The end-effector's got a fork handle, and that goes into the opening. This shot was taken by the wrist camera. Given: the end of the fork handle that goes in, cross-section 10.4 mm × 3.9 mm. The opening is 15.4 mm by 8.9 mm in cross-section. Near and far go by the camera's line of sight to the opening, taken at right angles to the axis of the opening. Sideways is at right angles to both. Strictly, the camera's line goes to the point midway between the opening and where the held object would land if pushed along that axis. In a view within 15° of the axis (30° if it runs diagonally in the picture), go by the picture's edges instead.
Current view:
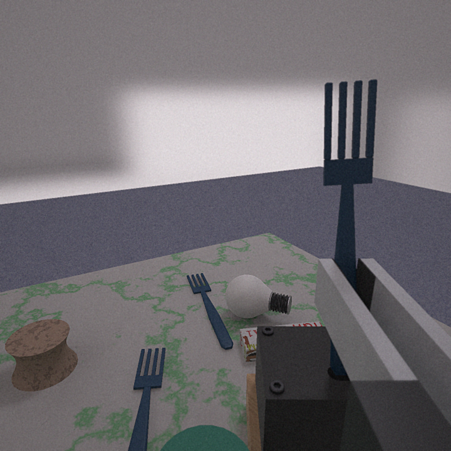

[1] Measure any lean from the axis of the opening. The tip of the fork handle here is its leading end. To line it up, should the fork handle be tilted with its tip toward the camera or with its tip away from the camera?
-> Tilt it 4° with its tip away from the camera.
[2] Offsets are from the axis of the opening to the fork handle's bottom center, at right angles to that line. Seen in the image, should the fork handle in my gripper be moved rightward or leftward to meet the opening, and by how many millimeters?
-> Rightward, 1.3 mm
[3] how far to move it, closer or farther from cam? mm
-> farther, 1.1 mm
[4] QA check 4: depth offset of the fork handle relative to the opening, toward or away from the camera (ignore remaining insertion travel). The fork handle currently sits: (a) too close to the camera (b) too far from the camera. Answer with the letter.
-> a
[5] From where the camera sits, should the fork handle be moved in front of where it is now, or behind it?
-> behind
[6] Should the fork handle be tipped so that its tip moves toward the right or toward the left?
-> Its tip should move toward the left.
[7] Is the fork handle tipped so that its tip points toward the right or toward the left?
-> Its tip points toward the right.
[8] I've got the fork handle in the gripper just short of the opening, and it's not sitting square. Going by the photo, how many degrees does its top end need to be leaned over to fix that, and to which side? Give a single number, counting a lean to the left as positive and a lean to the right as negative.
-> -5°
